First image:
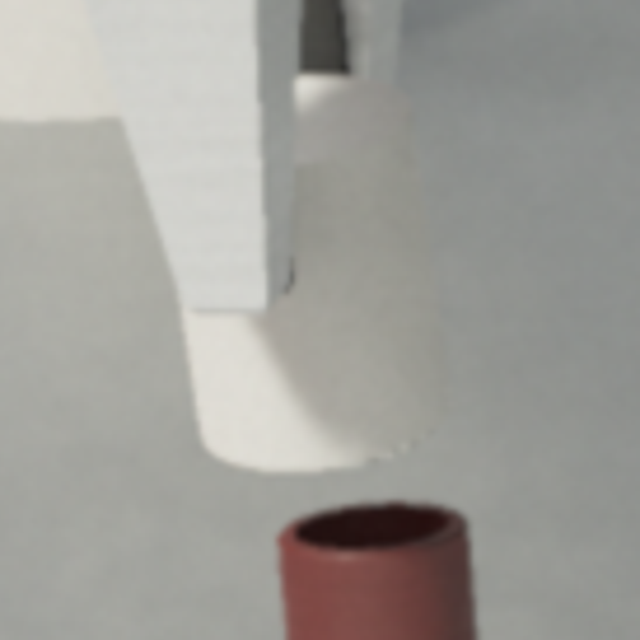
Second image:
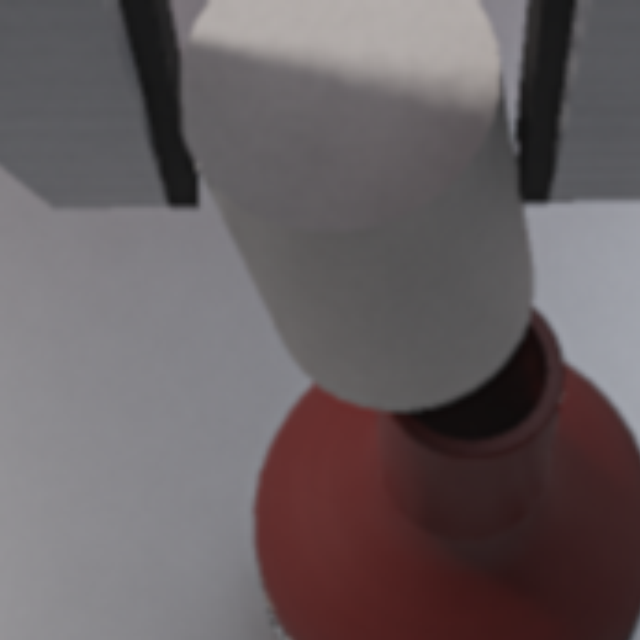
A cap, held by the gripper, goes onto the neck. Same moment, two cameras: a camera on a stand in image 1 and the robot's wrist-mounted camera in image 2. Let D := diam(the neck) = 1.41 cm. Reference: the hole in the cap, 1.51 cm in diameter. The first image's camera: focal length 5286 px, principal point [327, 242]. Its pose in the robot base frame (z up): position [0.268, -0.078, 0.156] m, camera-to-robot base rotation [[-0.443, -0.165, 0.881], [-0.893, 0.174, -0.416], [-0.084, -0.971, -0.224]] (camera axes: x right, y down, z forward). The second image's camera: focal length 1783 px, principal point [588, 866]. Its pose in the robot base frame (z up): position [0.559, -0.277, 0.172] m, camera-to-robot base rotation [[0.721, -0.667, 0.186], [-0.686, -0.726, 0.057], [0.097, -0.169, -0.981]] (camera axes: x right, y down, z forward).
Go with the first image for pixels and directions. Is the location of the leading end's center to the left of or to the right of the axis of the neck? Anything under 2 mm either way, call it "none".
left
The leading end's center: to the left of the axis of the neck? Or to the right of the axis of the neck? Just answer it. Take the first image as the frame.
left
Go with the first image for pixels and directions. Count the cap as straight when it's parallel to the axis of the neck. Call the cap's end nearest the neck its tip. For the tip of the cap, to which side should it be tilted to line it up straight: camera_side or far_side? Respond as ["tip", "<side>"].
["tip", "camera_side"]
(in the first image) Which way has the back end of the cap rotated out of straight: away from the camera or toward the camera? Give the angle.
Toward the camera, 8°
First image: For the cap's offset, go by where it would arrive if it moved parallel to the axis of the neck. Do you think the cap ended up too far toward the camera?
Yes
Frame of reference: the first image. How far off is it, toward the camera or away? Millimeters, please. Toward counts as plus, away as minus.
+4.3 mm
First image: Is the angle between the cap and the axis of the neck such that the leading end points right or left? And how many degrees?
right, 3°
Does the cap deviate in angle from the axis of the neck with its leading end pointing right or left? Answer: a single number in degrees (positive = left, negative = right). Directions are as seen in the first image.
-3
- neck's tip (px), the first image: [372, 527]
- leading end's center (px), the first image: [327, 420]
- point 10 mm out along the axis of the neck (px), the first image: [360, 394]
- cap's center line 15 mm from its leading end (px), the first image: [298, 227]
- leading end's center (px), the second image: [403, 287]
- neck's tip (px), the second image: [470, 367]
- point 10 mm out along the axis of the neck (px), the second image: [474, 301]
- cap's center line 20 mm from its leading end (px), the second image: [347, 113]
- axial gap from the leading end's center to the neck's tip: 9.4 mm
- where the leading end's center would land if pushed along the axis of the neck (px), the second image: [403, 350]
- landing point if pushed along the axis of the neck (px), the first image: [338, 546]
